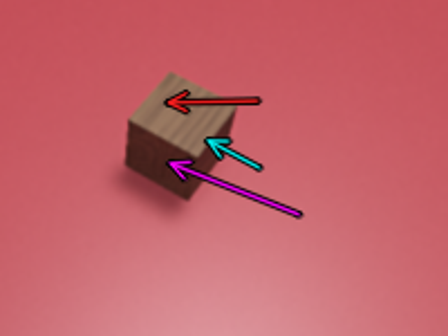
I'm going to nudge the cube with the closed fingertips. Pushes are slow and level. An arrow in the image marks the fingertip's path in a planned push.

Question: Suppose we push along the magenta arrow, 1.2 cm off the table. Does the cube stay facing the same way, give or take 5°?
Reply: No
